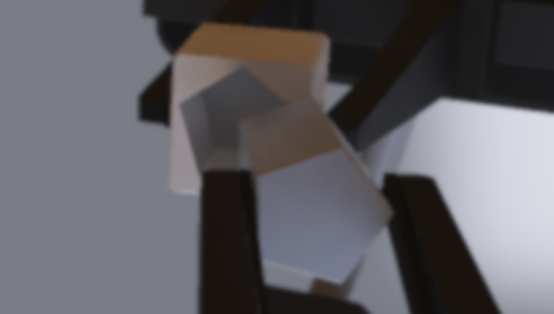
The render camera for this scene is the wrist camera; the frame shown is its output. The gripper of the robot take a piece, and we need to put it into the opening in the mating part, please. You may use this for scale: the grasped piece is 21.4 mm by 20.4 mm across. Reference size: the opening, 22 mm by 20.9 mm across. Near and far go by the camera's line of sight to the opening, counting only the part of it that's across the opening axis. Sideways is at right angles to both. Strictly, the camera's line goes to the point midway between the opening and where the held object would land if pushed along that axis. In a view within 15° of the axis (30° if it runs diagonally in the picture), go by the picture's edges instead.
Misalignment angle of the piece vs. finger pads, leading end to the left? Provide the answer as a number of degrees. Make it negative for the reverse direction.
-1
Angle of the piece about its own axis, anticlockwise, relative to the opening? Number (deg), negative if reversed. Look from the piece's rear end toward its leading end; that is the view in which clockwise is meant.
-14
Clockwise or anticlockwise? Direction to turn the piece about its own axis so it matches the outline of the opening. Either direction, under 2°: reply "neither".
anticlockwise
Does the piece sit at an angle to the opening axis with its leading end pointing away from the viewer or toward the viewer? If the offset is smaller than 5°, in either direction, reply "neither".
away
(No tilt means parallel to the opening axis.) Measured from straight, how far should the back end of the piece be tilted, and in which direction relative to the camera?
10°, away from the camera
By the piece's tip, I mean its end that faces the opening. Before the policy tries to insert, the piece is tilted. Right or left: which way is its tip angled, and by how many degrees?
Left, 11 degrees
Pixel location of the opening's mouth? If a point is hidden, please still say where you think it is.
(239, 129)
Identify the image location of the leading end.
(292, 157)
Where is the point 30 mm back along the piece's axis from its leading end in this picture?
(314, 208)
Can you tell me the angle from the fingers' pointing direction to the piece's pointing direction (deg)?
21°
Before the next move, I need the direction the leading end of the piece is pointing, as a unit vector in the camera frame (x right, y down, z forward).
[0.00, -0.22, 0.98]
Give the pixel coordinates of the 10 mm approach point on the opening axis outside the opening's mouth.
(229, 147)
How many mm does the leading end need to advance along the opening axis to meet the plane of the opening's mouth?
3.9 mm
